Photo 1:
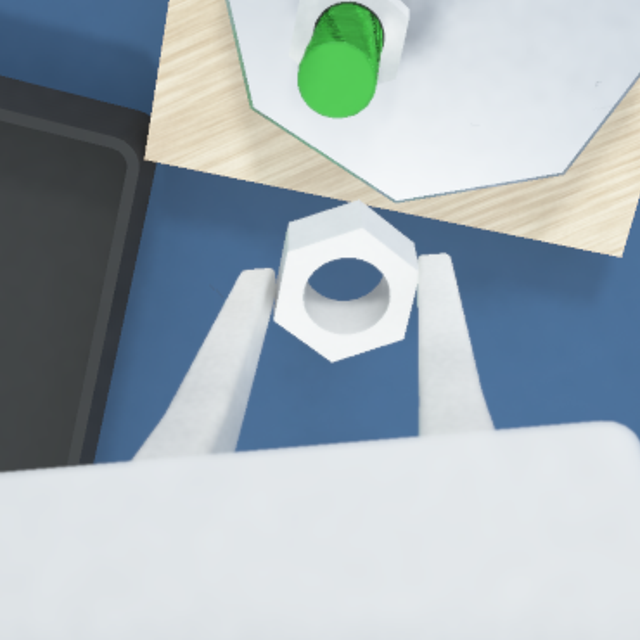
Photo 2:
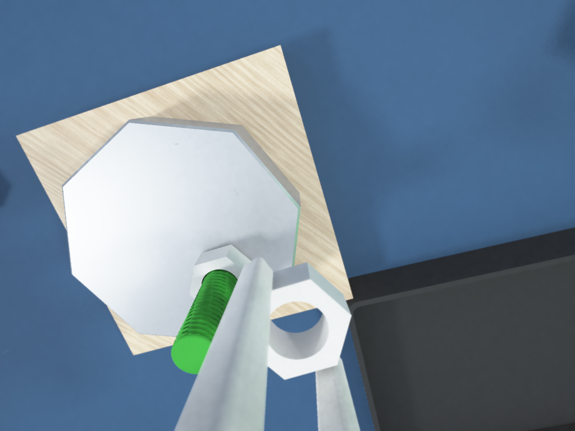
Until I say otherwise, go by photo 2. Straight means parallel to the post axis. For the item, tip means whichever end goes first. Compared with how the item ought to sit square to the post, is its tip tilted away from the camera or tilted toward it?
Away from the camera

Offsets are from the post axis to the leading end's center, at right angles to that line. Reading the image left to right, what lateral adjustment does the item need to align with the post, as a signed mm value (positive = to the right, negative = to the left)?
-20.7 mm

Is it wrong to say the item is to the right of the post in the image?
No

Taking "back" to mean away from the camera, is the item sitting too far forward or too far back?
too far forward

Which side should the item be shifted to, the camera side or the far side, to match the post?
The far side, 19.5 mm.

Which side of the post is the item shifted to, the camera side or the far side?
The camera side, 19.5 mm.
